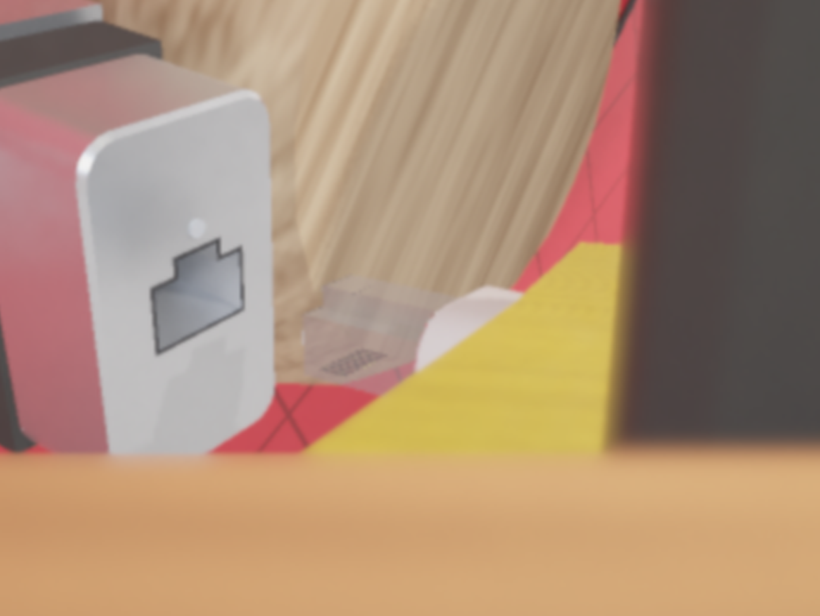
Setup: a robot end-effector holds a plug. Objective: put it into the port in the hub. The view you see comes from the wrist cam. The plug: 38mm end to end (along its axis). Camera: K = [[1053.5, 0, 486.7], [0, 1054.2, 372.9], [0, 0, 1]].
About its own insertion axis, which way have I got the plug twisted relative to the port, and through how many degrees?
Clockwise, through 8.0 degrees.
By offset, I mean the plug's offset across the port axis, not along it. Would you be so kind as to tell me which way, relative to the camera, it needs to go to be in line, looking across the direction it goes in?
Toward the camera
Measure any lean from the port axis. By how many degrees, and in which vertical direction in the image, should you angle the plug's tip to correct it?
8.4° up
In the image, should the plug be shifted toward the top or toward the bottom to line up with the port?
Toward the bottom
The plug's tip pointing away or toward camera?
away
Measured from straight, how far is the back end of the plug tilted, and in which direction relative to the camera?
2.6°, toward the camera
